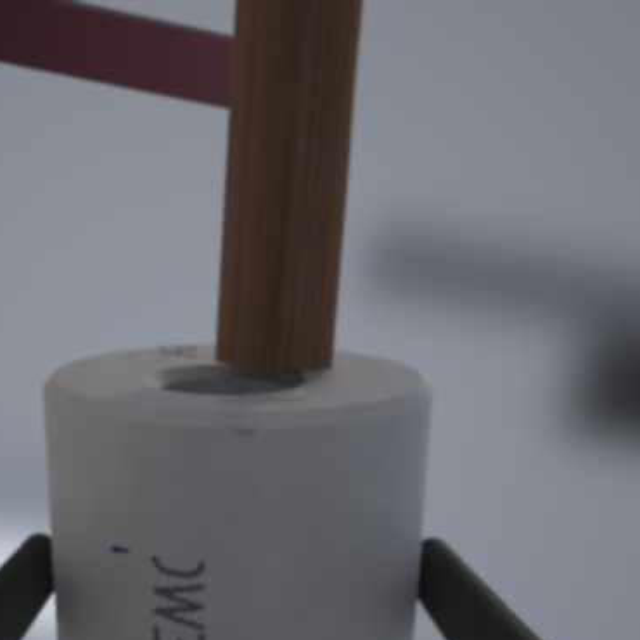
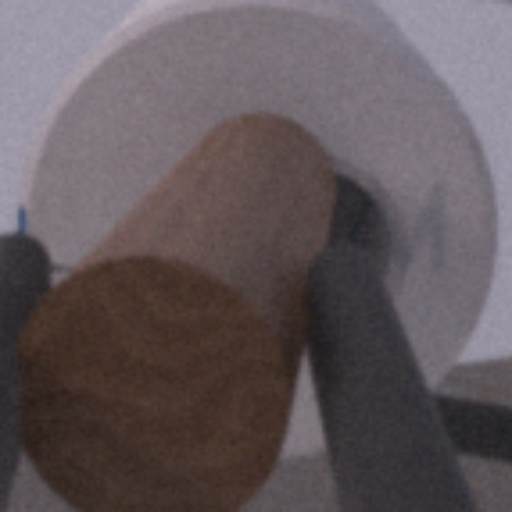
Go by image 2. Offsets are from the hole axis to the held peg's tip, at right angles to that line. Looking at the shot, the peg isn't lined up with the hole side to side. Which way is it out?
Left
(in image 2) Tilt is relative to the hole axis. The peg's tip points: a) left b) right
b
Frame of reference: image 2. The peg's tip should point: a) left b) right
a
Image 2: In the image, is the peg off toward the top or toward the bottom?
Top
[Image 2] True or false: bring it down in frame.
True
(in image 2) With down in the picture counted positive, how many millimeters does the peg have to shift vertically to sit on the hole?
8.3 mm
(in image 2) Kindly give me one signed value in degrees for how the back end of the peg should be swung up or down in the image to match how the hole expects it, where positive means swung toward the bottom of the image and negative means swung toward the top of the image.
+3°
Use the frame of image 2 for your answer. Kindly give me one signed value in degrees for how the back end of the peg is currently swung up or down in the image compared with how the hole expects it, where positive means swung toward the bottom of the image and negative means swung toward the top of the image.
-3°
